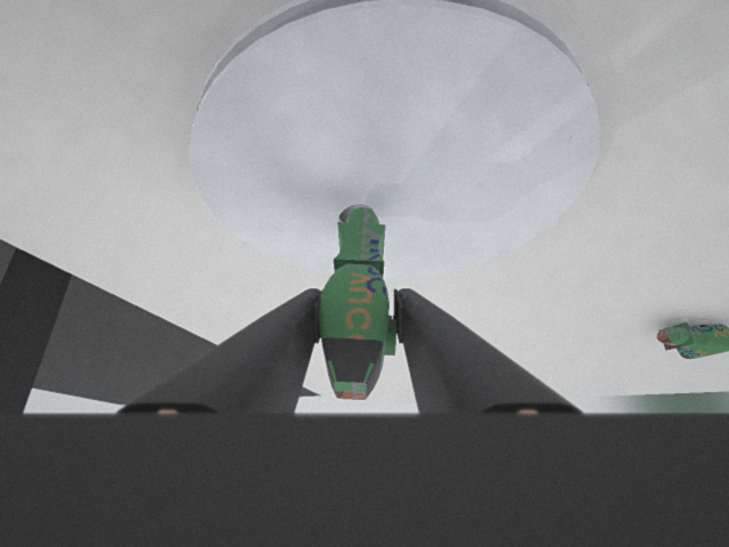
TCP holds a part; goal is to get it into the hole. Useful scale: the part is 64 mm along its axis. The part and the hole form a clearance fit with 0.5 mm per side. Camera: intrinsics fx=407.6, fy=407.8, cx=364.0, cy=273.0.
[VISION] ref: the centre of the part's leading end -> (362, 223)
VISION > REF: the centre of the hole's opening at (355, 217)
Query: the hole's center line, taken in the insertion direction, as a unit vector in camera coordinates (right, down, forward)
[0.00, -0.90, 0.44]
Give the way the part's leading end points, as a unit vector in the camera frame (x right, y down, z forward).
[0.05, -0.83, 0.55]
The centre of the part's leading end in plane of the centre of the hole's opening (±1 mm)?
no
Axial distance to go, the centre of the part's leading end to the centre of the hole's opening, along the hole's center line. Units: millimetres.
9.8 mm
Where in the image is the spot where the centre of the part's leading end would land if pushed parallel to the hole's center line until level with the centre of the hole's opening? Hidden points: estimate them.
(362, 202)
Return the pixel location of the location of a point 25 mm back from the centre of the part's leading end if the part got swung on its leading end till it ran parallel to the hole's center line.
(362, 284)
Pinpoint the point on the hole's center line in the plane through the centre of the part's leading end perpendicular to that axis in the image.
(355, 238)
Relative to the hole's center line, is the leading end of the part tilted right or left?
right
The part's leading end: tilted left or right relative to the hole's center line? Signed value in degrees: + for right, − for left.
3
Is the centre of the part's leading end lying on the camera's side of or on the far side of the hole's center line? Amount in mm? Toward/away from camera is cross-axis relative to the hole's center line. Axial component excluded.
10.8 mm to the camera's side
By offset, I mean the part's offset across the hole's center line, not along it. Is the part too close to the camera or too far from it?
Too close
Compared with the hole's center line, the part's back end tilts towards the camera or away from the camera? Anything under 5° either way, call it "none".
towards
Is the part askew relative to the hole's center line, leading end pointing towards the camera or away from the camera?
away
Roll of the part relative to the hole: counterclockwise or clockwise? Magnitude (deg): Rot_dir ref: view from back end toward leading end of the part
22° counterclockwise
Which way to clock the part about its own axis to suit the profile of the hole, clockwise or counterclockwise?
clockwise
